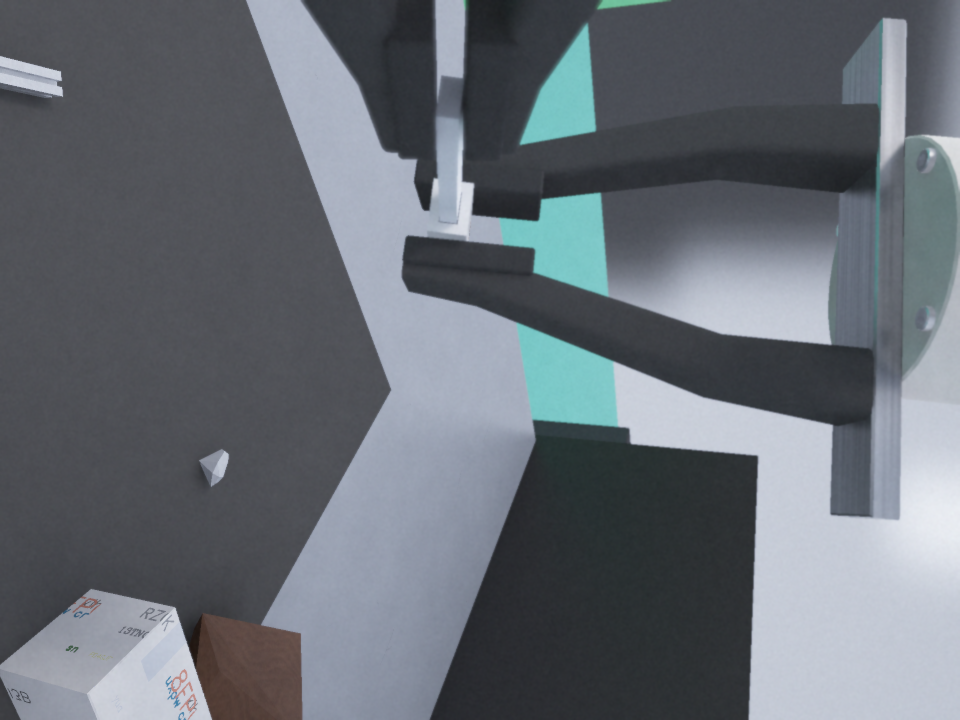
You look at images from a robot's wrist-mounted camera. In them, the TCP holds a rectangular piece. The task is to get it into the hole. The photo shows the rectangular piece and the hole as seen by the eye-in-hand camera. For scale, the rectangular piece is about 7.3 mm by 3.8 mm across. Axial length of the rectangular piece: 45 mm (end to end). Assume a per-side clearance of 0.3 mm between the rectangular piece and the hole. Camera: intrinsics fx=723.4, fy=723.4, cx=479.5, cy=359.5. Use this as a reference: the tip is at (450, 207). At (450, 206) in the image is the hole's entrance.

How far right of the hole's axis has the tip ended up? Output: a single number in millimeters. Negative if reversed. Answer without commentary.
0.0
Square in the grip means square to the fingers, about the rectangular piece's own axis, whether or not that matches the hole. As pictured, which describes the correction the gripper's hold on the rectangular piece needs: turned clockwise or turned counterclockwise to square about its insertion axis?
It needs to be turned counterclockwise.
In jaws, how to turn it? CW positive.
-7.1°
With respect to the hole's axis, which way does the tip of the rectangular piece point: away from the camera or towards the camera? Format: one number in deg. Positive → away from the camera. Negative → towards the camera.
-0.1
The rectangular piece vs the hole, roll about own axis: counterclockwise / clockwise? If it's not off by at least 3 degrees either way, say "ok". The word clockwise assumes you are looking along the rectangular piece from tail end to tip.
ok
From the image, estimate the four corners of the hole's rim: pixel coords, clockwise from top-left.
(443, 189), (462, 191), (457, 224), (438, 222)
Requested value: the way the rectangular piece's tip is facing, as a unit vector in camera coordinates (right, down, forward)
[-0.04, 0.18, 0.98]
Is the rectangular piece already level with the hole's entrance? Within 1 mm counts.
Yes
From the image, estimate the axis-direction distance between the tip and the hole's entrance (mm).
0.2 mm
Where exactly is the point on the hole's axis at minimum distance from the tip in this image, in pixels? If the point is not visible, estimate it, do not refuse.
(450, 206)
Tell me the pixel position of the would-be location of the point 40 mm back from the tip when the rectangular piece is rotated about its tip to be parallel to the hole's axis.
(449, 114)
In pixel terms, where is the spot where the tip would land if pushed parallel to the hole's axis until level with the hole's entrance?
(450, 207)
